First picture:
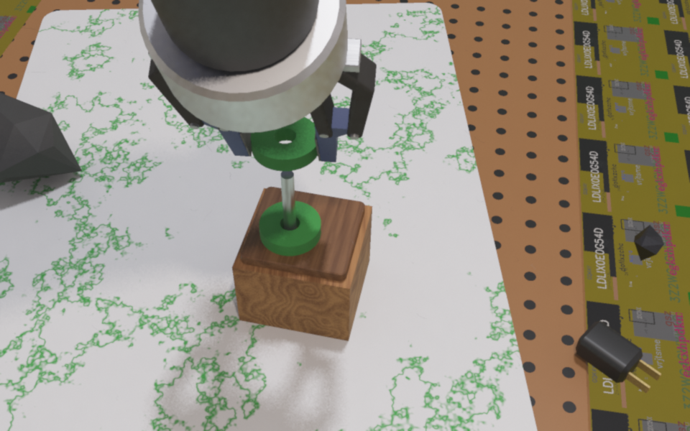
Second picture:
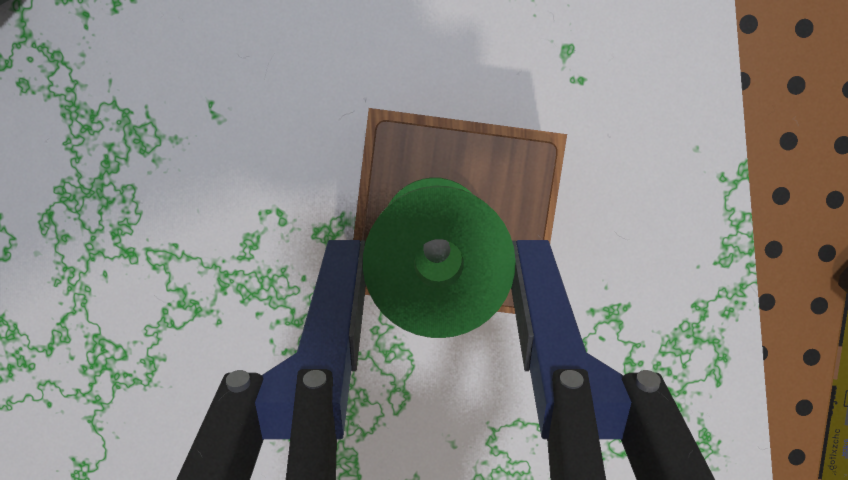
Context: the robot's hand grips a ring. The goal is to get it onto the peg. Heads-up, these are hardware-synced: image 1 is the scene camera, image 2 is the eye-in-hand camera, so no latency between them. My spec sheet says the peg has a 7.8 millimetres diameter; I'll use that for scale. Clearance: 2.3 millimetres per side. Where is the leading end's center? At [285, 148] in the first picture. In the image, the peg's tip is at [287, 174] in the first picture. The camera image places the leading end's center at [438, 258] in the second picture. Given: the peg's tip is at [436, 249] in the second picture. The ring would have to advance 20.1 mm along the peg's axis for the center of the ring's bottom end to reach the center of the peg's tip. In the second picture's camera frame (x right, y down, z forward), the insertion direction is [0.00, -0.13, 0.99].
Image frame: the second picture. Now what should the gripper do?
It's lined up and straight, so push it straight on.
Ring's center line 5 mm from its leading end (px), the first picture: [285, 141]
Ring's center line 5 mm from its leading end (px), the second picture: [438, 261]
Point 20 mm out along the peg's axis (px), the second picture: [438, 260]
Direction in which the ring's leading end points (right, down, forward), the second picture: [0.00, -0.13, 0.99]
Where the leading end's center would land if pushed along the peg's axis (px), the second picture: [436, 247]
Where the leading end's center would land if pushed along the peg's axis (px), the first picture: [287, 173]
